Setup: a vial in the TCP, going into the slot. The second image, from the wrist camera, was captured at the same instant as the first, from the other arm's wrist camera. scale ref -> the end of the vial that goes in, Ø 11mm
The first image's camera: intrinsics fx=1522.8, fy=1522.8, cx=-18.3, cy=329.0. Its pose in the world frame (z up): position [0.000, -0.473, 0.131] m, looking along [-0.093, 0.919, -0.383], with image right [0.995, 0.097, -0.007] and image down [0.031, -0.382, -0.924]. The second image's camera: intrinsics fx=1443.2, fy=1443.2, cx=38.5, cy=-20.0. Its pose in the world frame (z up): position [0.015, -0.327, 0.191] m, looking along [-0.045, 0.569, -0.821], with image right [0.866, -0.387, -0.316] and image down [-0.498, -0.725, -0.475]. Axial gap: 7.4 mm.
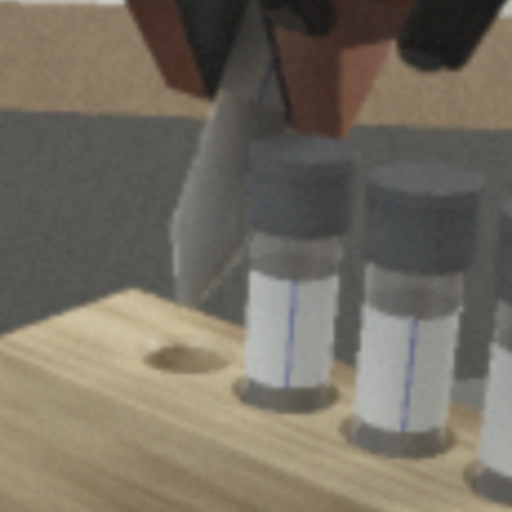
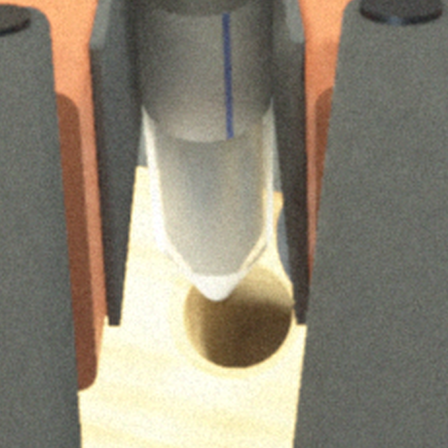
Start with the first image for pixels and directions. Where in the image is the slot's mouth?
[185, 353]
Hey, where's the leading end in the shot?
[185, 304]
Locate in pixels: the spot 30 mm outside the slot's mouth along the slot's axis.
[195, 146]
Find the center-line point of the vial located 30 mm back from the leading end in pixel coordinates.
[259, 96]
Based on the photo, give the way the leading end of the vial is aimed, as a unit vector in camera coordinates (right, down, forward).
[-0.30, 0.93, 0.23]
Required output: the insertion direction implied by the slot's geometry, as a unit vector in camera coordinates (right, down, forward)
[0.01, 0.92, 0.38]
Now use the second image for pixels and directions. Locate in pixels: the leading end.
[216, 288]
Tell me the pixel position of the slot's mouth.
[234, 309]
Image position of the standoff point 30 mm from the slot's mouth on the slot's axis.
[163, 208]
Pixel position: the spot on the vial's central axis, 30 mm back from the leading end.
[206, 84]
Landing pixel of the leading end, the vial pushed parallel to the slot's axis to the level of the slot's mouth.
[231, 309]
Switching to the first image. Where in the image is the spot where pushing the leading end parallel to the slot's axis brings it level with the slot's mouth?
[183, 353]
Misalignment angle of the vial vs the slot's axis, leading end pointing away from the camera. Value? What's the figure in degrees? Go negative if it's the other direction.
-11
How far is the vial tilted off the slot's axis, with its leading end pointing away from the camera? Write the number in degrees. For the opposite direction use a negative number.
-11
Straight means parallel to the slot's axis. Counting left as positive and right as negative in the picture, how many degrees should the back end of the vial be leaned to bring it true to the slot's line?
16°
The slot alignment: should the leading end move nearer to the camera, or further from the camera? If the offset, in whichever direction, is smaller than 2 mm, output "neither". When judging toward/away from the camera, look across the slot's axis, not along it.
neither
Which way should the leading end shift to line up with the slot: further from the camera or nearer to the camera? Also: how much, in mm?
nearer, 0.1 mm
